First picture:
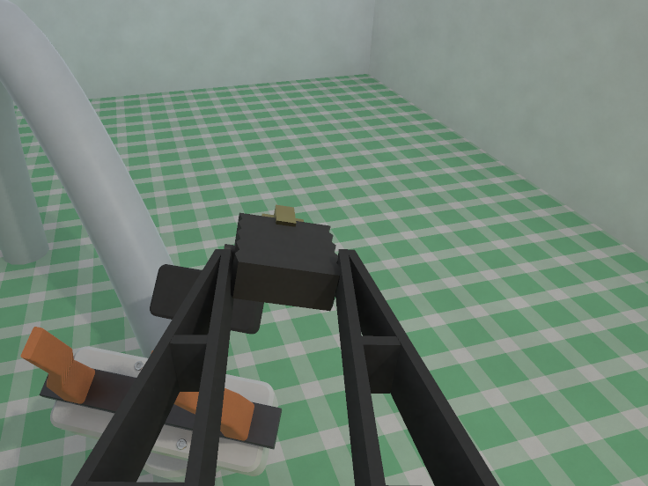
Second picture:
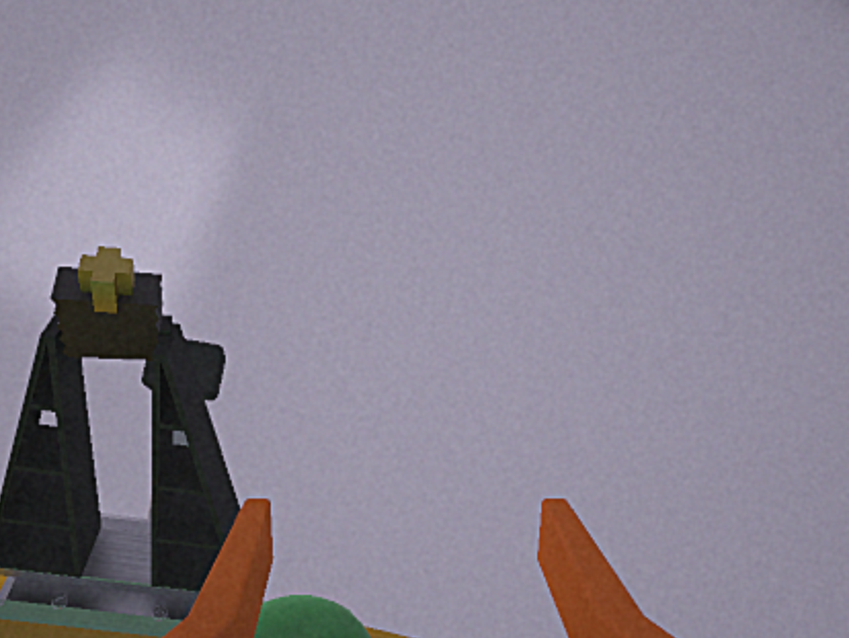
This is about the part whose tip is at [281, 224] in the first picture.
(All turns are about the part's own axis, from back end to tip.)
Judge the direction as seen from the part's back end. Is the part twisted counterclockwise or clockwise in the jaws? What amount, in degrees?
10° clockwise
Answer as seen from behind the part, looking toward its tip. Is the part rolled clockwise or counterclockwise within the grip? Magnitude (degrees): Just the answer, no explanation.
10° clockwise
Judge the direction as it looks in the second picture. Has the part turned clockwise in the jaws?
No
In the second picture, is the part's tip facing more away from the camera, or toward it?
Toward
